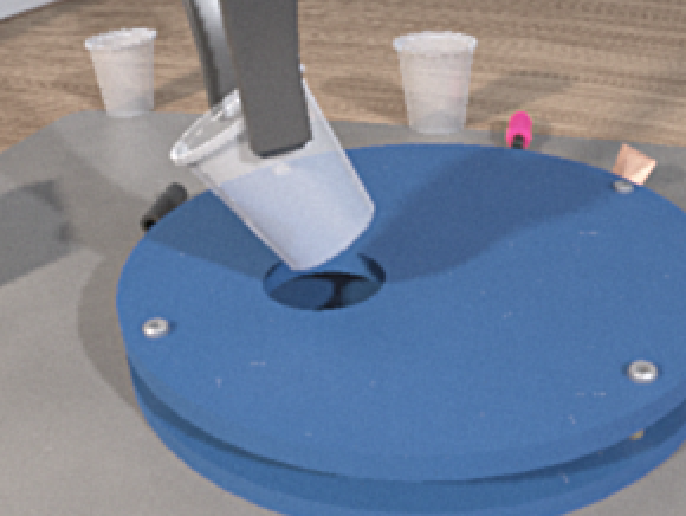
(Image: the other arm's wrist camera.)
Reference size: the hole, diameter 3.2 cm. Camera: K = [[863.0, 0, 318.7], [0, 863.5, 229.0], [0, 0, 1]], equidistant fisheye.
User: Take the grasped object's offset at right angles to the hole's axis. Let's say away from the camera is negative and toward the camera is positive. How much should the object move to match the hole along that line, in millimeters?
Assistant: -7.1 mm
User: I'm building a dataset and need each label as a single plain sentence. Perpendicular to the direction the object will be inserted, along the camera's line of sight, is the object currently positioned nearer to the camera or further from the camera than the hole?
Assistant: It is positioned nearer to the camera.
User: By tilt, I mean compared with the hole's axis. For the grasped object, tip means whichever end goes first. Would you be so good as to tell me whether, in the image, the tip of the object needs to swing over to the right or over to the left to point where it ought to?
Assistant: It needs to swing 31° over to the left.
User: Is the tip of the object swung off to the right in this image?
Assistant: Yes.
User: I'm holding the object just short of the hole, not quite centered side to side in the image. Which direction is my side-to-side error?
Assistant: Rightward.
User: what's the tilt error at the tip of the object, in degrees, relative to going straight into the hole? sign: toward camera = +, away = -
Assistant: +3°
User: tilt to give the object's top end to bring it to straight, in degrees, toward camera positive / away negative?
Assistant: +3°
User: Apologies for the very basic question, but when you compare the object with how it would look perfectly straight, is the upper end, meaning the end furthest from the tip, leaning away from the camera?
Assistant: Yes
